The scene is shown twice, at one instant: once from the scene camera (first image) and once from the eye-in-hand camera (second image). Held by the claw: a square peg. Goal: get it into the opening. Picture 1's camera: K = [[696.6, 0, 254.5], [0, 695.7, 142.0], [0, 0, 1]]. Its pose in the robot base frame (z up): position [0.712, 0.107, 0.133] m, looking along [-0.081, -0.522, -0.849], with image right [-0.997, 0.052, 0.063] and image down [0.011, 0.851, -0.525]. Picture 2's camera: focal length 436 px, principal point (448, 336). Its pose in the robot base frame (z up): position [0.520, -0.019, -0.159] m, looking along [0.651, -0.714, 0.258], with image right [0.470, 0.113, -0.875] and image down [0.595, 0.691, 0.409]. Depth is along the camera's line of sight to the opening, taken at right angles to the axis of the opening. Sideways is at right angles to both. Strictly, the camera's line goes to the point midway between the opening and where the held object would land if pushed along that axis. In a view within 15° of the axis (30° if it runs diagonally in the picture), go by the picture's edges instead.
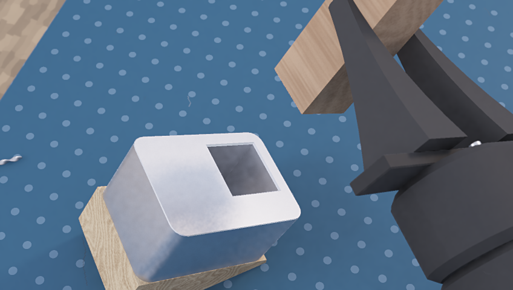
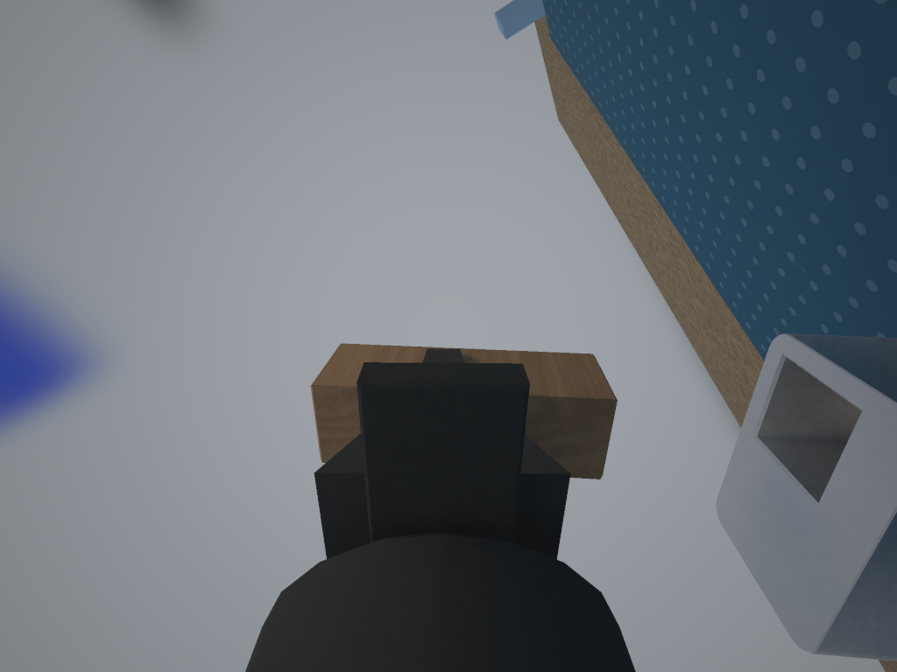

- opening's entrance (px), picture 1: (243, 167)
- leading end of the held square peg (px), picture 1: (308, 92)
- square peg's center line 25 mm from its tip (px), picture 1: (335, 58)
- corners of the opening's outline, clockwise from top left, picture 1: (207, 145), (253, 143), (279, 189), (233, 194)
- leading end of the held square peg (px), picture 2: (598, 413)
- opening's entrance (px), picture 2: (798, 425)
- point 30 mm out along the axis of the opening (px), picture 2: (704, 420)
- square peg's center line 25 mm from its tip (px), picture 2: (524, 409)
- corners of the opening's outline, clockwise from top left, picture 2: (783, 356), (858, 411), (815, 503), (754, 436)
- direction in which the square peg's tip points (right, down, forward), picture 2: [1.00, 0.04, -0.06]
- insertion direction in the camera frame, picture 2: [1.00, 0.04, -0.07]
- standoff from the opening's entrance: 65 mm
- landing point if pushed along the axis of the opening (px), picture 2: (801, 424)
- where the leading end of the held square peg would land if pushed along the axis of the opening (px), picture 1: (246, 169)

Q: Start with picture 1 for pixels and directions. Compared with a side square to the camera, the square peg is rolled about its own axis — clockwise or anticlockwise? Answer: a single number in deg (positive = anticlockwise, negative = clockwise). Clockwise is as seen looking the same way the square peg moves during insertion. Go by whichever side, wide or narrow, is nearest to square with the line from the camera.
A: -33.3

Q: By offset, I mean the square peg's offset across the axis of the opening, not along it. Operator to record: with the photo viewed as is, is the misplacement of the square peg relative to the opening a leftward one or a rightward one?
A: Rightward

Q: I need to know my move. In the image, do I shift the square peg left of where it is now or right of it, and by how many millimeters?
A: Left of it, 1 mm
